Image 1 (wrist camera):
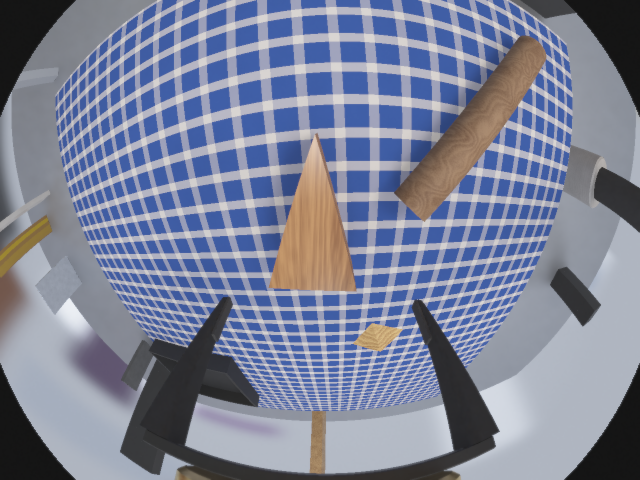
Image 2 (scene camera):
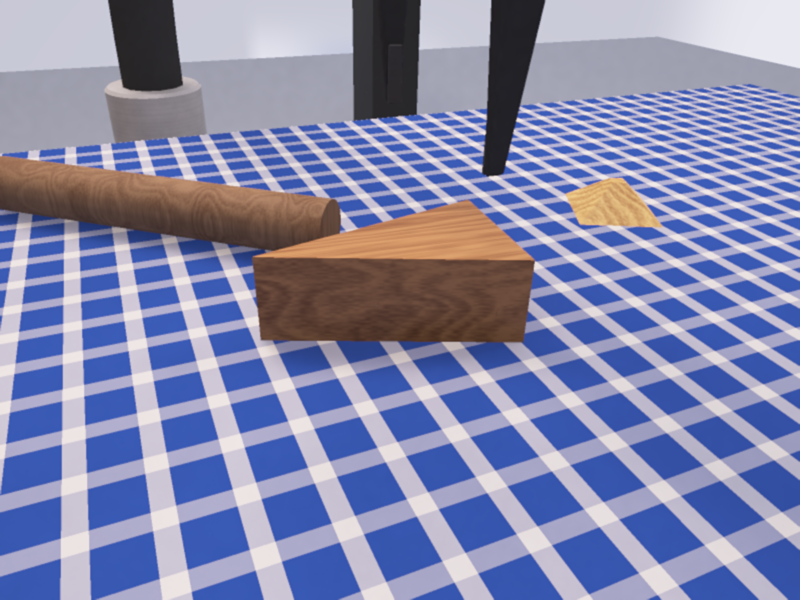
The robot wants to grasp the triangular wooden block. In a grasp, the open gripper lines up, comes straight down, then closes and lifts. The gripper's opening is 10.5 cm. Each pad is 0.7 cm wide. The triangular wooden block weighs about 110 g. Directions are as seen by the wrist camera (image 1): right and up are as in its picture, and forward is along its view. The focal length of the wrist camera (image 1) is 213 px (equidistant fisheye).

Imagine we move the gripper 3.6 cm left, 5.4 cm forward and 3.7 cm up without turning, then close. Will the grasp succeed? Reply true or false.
false

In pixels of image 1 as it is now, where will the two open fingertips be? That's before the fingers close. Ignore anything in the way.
(217, 237) and (342, 239)

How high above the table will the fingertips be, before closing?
2.3 cm

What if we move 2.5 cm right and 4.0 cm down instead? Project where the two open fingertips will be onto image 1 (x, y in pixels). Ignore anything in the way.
(277, 362) and (439, 355)

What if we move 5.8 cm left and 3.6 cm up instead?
(156, 238) and (312, 240)
